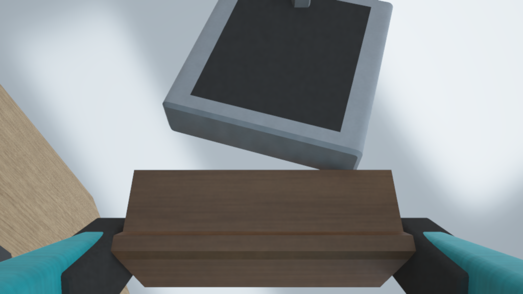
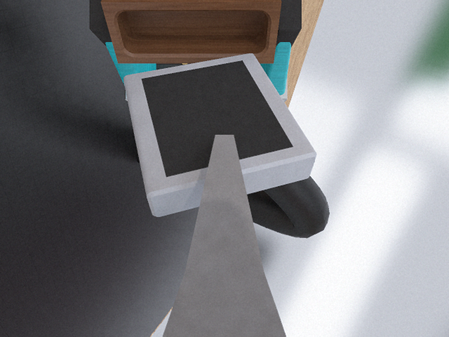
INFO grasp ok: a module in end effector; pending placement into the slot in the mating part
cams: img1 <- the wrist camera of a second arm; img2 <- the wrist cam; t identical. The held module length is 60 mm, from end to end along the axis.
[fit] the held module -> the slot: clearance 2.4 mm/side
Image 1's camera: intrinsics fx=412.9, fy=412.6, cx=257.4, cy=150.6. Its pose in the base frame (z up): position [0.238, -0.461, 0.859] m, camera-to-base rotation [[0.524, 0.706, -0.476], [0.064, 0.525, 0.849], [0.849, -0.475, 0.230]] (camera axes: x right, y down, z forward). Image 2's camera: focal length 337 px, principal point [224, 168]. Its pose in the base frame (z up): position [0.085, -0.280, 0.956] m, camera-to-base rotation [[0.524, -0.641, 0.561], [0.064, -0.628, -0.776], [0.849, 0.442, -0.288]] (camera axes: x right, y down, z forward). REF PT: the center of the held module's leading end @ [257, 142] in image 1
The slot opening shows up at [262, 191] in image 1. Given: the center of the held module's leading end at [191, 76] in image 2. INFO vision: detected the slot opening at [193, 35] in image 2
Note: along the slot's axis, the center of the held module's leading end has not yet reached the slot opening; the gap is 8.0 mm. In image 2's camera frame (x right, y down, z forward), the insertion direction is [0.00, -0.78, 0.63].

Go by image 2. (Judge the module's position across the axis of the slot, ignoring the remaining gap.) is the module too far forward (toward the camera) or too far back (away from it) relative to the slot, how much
too far back, 14 mm
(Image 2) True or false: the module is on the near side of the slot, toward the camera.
False
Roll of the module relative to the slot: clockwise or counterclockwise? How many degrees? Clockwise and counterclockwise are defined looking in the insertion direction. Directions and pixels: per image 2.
0.0°
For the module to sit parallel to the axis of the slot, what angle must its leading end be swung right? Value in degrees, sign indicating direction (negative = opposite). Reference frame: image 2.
+17.0
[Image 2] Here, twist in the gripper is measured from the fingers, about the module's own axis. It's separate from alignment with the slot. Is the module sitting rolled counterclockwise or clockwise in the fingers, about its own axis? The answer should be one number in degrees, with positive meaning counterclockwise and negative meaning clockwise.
+0.1
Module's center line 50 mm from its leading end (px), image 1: [302, 21]
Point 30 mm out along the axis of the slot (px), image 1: [261, 109]
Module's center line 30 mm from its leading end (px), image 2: [210, 123]
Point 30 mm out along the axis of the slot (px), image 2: [188, 80]
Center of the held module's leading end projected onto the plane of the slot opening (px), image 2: [192, 65]
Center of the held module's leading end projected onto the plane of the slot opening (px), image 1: [257, 167]
